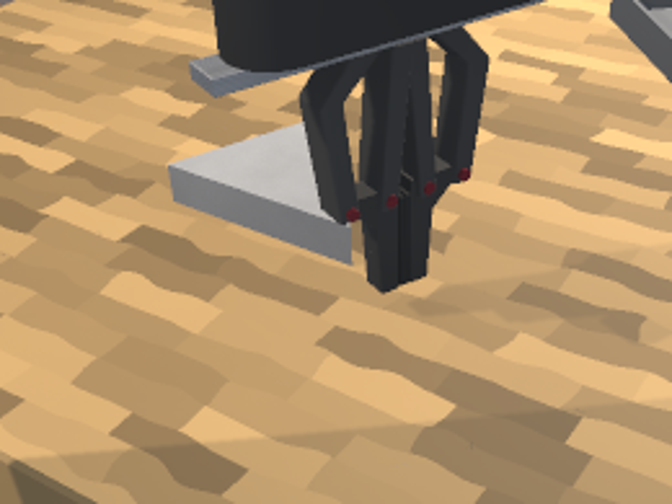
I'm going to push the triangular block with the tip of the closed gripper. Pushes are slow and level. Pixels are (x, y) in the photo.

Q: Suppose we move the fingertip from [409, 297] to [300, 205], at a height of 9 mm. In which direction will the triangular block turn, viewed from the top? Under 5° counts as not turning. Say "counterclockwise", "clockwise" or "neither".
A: neither
